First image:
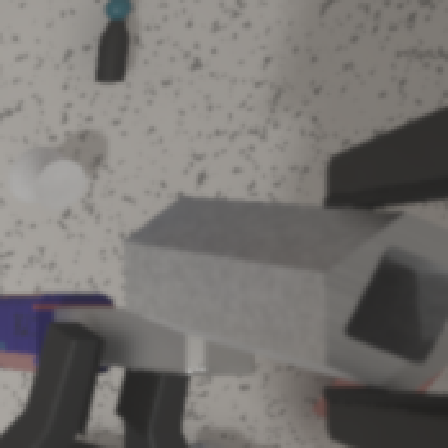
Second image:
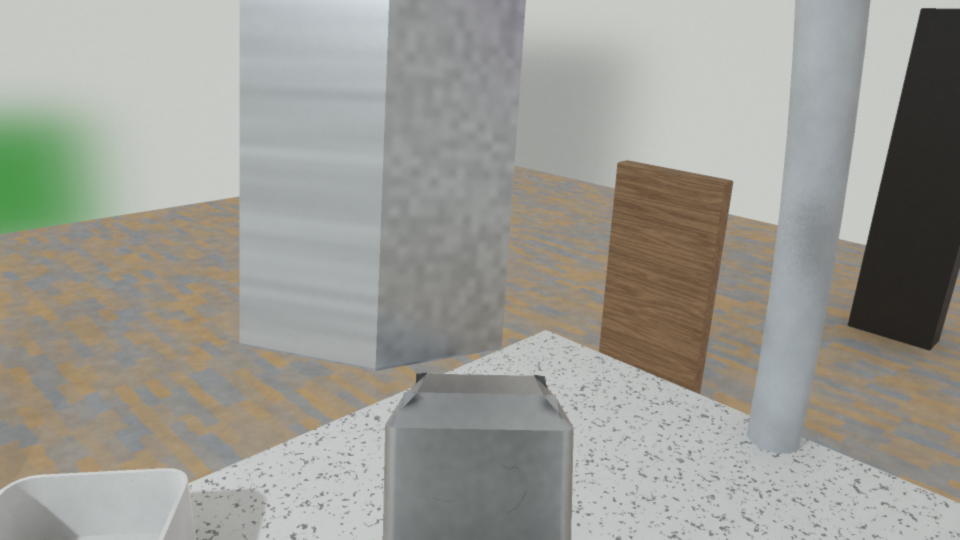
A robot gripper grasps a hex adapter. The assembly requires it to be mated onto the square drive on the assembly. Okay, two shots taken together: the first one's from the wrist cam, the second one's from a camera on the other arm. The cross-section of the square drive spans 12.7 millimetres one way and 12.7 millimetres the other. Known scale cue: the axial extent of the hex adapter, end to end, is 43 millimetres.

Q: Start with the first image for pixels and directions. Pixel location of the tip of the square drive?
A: [228, 341]
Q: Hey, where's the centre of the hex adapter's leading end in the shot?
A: [183, 265]
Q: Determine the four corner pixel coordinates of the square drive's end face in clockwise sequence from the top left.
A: [200, 313], [257, 313], [257, 370], [200, 370]
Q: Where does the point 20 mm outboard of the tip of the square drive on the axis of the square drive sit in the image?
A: [317, 346]
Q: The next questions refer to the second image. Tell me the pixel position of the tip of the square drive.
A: [480, 383]
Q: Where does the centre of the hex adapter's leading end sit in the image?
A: [374, 328]
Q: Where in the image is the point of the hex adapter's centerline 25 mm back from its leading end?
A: [384, 54]
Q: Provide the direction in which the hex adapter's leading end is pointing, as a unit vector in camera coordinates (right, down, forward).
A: [-0.06, 0.98, 0.18]
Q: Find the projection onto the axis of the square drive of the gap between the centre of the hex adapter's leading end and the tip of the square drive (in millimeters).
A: 2.7 mm
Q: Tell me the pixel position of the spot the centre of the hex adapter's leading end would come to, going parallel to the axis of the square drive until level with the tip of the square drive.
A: [373, 357]
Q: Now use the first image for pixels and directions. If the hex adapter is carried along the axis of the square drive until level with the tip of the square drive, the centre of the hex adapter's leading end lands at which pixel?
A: [173, 266]
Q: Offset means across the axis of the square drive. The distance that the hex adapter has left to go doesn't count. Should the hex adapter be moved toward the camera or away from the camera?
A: away from the camera
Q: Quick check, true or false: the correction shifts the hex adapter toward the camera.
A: False
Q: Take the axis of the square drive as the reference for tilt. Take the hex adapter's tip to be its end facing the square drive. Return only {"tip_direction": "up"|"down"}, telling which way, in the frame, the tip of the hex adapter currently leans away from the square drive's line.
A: {"tip_direction": "up"}
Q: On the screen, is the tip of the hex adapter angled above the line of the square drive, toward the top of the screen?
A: Yes
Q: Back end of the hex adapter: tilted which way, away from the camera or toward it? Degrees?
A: Away from the camera, 2°
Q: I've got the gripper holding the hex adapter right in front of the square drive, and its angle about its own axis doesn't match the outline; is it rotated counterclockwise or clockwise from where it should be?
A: It's rotated 21° clockwise from where it should be.
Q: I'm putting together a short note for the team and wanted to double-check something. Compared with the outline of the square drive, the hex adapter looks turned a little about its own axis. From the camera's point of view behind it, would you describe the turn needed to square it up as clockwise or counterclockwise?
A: Counterclockwise
